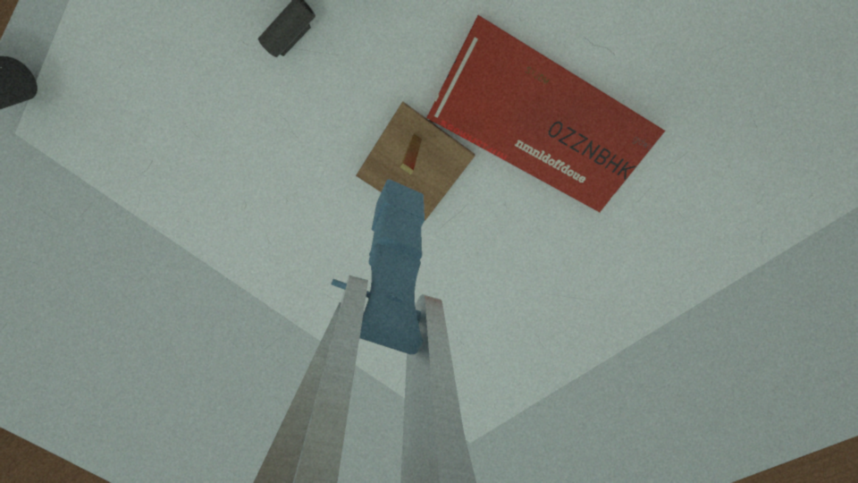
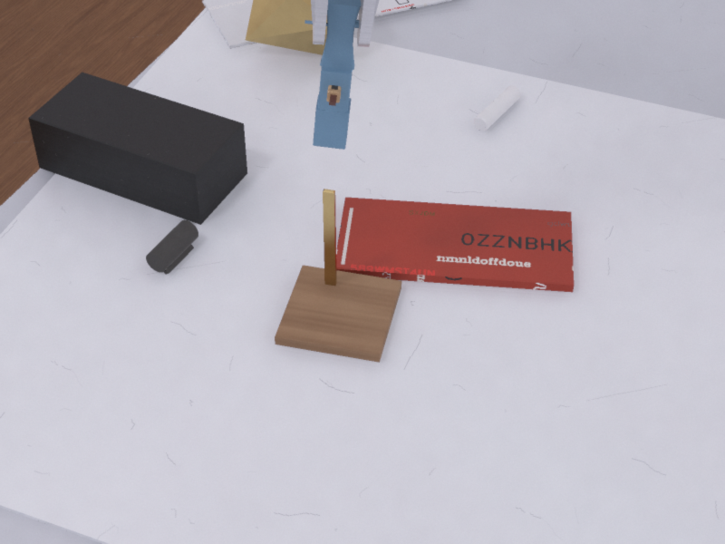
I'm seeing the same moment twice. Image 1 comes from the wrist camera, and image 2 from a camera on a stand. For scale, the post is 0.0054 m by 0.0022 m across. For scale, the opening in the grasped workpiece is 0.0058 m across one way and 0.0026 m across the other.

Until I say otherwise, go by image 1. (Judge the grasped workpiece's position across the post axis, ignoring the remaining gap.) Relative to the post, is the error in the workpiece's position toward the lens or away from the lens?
Away from the lens
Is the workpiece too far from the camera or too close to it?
Too far from the camera, by 1.7 mm.
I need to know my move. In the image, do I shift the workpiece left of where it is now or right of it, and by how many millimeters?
Left of it, 0.8 mm
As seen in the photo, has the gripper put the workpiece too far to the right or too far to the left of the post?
It has put it too far to the right.
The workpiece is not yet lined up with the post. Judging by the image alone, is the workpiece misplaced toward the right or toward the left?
Toward the right
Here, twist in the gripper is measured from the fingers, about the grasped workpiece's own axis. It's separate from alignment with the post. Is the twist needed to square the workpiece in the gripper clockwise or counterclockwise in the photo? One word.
counterclockwise
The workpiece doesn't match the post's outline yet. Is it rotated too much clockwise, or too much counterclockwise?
It's rotated too much counterclockwise.
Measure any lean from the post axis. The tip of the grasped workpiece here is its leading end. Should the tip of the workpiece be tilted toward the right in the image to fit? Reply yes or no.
yes
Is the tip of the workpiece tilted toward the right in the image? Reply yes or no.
no
